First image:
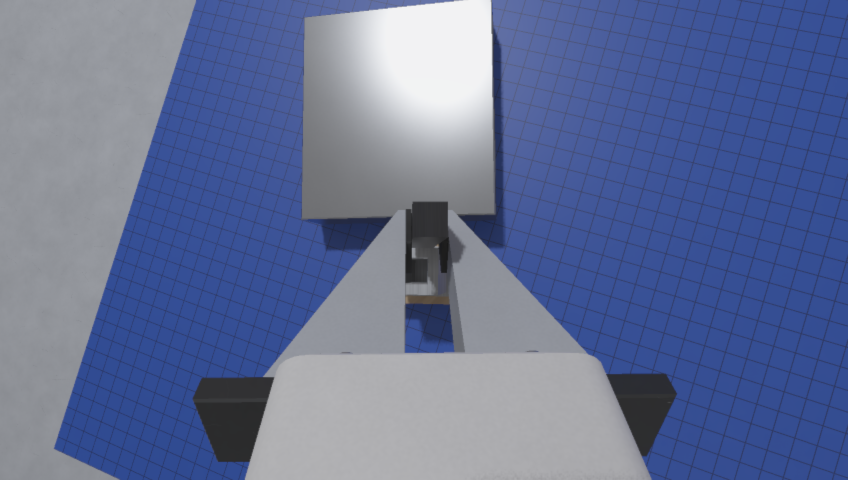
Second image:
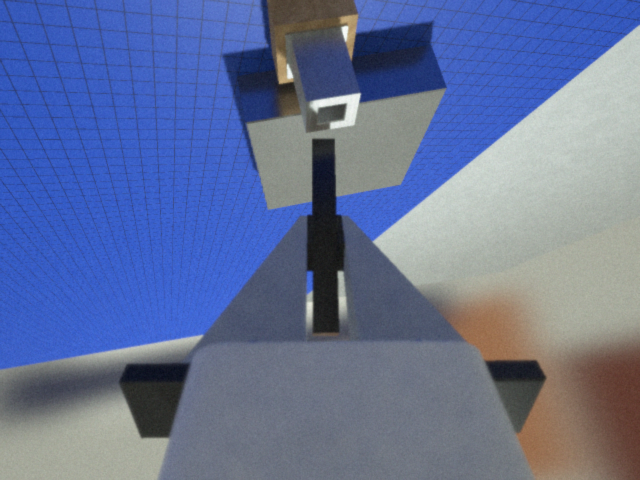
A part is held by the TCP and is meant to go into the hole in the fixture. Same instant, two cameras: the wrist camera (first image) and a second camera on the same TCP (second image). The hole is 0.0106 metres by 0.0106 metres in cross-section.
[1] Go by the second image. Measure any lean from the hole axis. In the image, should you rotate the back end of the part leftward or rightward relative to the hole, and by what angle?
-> Rightward, 11°
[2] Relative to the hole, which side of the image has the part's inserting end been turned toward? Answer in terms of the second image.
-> Right
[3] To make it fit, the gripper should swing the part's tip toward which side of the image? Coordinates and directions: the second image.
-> Left
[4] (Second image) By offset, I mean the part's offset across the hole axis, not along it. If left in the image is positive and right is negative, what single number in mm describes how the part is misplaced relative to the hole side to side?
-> +6 mm
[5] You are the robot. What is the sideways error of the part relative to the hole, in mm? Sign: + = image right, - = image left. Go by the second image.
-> -6 mm
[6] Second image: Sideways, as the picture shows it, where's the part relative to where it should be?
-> Too far left
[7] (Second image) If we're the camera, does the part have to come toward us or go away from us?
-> toward us
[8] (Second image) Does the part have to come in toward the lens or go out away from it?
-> in
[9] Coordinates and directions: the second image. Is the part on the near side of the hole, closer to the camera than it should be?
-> No
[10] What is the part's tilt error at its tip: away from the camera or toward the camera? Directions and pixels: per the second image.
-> The tip is off by 3° away from the camera.
